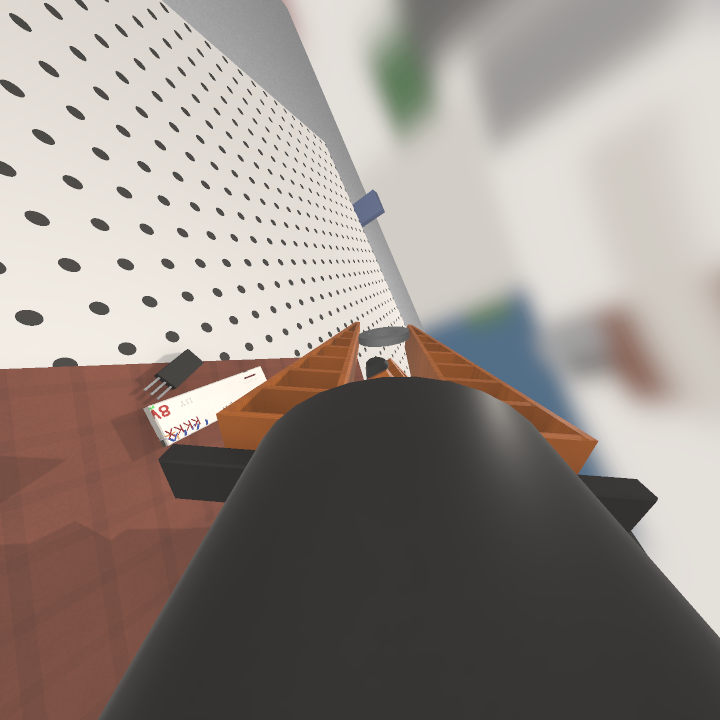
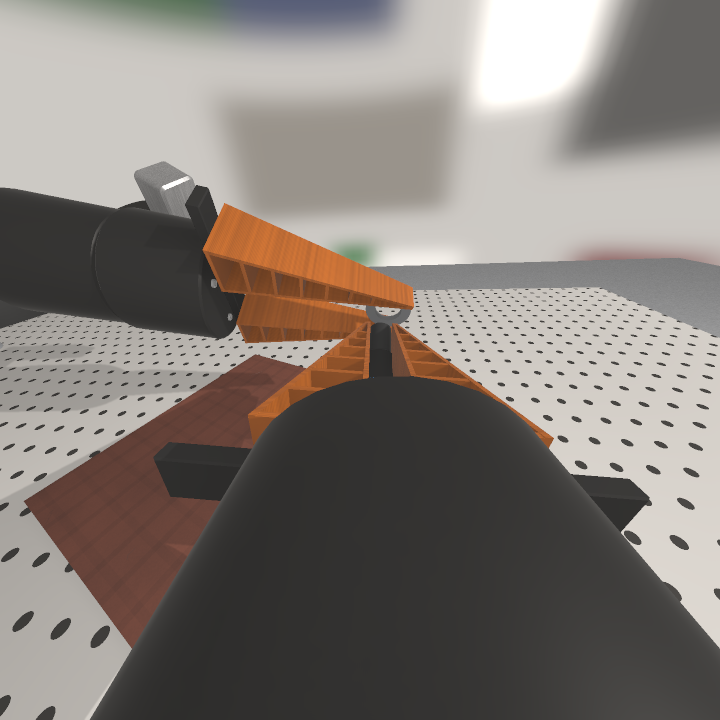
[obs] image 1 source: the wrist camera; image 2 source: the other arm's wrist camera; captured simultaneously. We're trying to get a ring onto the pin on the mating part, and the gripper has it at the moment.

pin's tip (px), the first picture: (376, 360)
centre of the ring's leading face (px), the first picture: (384, 339)
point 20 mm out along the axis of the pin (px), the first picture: (376, 331)
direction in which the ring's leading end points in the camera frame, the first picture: [0.14, 0.94, 0.32]
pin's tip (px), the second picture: (380, 327)
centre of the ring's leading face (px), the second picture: (388, 310)
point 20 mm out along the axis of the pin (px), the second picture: (381, 307)
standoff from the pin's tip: 13.1 mm
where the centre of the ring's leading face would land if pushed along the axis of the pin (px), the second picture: (387, 324)
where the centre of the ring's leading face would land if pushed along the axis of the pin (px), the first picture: (384, 357)

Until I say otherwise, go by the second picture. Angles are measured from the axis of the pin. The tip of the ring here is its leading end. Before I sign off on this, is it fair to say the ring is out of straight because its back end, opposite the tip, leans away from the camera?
Yes

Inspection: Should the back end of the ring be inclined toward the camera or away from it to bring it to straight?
The back end should be inclined 6° toward the camera.

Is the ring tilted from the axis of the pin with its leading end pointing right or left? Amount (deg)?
left, 2°

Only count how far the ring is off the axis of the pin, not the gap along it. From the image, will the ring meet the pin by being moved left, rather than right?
Yes

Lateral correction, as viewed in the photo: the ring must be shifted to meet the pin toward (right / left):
Left

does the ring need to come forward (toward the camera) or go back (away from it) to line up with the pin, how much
back, 3.7 mm

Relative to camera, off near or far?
Near
